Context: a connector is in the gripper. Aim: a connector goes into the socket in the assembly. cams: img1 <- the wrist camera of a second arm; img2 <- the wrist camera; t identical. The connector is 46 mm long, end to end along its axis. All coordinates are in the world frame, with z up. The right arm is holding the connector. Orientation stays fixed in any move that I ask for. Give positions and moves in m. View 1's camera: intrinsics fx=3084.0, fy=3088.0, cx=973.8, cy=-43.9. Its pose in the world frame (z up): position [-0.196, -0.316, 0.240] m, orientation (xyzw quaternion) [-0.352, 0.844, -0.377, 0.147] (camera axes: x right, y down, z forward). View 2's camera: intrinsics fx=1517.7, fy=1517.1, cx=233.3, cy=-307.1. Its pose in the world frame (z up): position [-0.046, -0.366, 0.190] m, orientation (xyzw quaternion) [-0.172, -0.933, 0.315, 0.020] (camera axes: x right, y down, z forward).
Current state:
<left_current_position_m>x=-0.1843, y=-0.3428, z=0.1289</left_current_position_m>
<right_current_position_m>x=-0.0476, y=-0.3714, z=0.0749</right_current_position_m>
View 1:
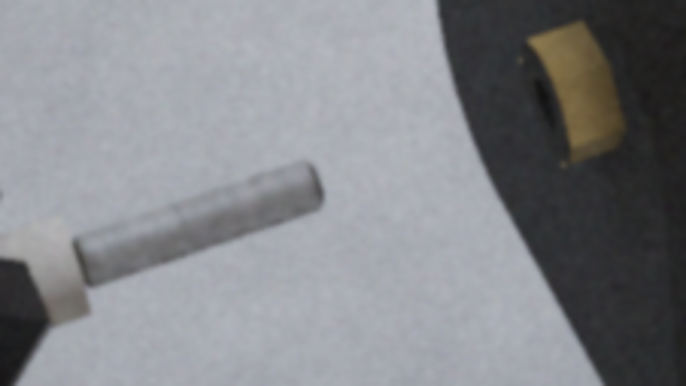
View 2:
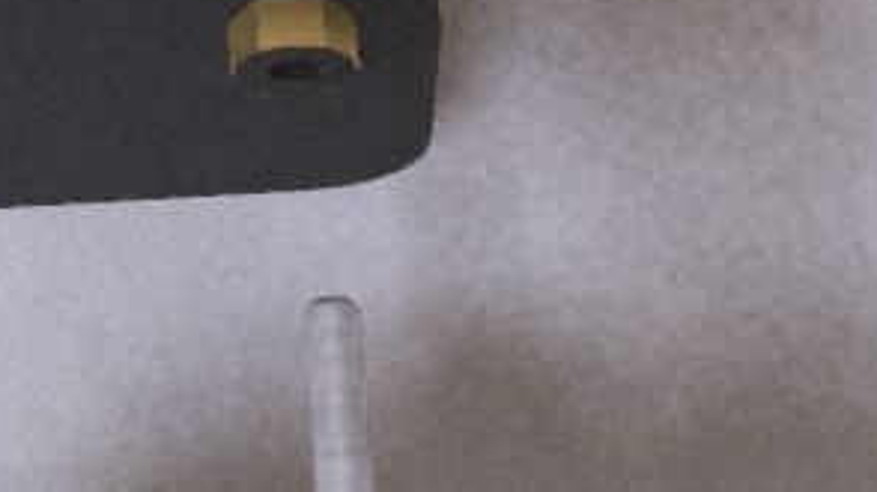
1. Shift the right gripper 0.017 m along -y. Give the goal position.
x=-0.0476, y=-0.3884, z=0.0749

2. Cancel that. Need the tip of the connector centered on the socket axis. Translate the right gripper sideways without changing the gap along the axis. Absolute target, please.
x=-0.0460, y=-0.3719, z=0.0734
